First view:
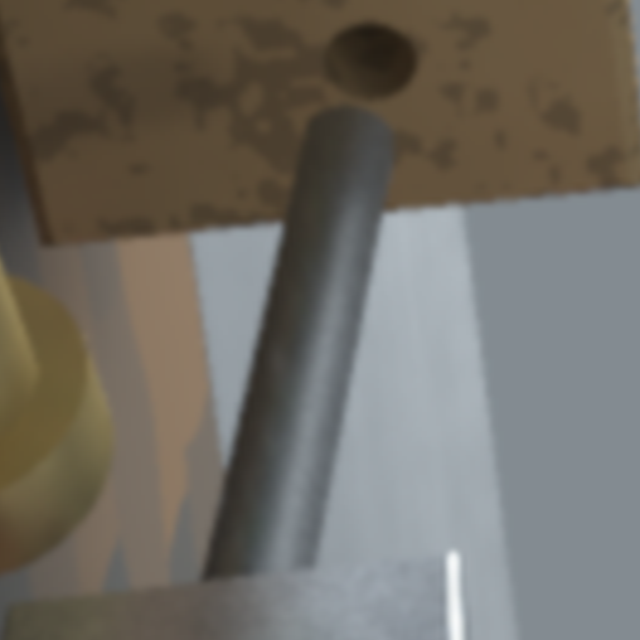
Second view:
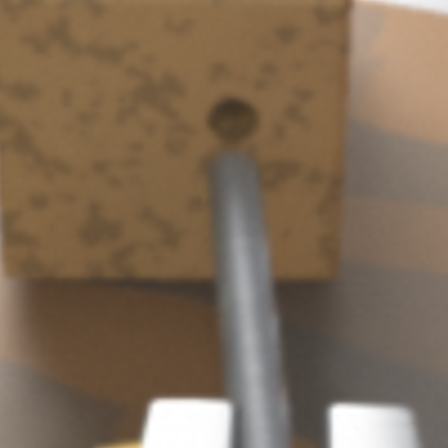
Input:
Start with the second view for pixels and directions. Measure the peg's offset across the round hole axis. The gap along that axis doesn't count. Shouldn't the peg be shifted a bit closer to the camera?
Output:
Yes
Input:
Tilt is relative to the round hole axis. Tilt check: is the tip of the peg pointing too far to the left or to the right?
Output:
left
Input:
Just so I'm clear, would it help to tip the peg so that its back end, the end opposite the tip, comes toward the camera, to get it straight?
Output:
Yes
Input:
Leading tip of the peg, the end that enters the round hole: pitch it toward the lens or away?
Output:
Away
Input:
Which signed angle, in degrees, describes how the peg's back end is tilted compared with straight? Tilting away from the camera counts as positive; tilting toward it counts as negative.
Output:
+8°
